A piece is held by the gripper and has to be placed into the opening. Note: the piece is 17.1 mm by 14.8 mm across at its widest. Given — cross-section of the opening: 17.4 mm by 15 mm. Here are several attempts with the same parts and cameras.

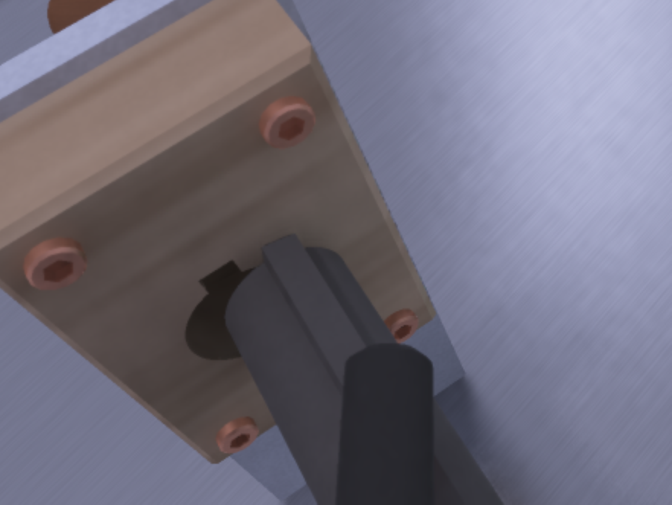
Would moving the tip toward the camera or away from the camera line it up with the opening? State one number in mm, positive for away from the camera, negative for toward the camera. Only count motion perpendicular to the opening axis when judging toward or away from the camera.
1

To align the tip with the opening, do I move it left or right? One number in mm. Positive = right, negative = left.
-5

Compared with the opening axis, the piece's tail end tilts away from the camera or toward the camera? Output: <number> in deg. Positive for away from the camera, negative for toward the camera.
0

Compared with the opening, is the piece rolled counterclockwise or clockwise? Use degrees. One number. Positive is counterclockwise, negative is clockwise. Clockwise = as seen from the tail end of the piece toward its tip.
-15
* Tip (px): (284, 291)
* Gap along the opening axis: 0 mm

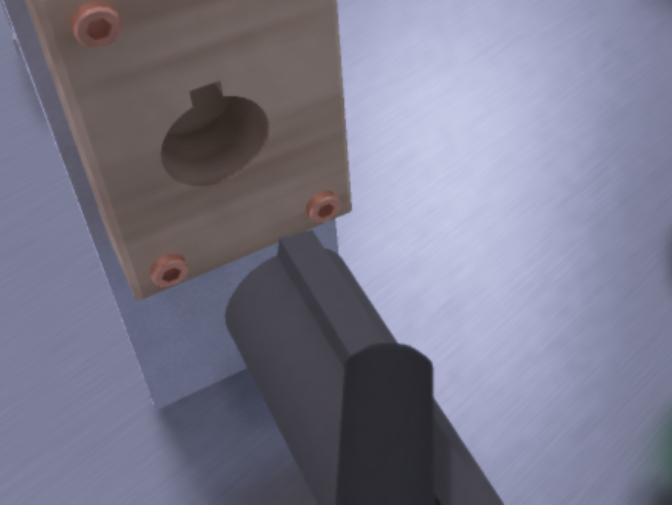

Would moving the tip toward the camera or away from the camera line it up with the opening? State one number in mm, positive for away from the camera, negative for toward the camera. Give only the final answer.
2

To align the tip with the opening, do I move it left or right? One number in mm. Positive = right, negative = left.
2

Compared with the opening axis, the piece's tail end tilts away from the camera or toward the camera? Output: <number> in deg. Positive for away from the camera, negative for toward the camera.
0

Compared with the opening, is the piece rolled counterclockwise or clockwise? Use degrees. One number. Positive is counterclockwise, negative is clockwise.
-12
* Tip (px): (284, 291)
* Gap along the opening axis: 28 mm

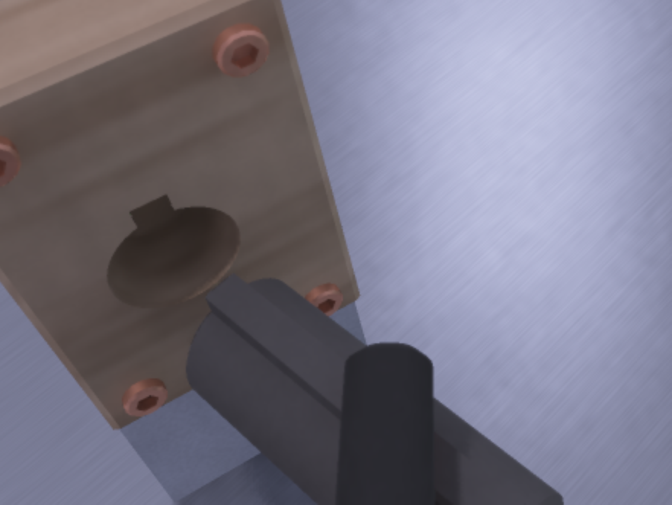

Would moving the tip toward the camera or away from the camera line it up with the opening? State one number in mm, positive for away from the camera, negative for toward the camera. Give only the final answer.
-6

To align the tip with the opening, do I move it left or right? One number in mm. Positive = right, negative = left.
-2

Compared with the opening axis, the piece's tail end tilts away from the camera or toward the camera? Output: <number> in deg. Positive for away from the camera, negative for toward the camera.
-1

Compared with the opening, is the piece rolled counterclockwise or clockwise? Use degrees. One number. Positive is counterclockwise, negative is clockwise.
-1
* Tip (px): (237, 333)
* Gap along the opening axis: 8 mm
